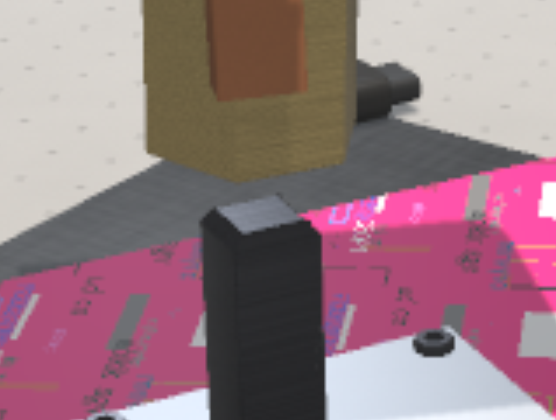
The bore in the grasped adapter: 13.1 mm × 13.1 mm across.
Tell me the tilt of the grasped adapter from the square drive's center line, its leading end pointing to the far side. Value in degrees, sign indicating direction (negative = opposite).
+2
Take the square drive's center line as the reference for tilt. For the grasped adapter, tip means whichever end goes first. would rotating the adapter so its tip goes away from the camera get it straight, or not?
no
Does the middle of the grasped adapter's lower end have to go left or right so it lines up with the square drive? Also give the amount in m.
0.000 m
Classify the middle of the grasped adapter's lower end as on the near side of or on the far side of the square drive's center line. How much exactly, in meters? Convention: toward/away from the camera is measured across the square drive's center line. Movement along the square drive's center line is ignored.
Near side, 0.001 m
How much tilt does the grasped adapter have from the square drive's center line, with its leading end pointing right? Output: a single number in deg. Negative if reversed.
-2
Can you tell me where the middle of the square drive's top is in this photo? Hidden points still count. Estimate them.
[260, 214]
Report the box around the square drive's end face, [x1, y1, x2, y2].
[207, 192, 312, 237]
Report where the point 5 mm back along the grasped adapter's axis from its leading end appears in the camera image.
[253, 100]
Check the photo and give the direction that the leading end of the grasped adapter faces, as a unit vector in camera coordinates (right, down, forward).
[-0.05, 0.91, 0.41]
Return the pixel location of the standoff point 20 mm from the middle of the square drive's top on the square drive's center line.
[254, 75]
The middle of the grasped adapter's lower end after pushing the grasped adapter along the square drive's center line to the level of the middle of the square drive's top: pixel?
[256, 218]
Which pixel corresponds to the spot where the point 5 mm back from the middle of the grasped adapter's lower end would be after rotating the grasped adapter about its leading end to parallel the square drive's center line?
[252, 100]
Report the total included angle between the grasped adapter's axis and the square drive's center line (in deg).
2°
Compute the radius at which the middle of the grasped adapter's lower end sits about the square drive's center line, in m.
0.002 m
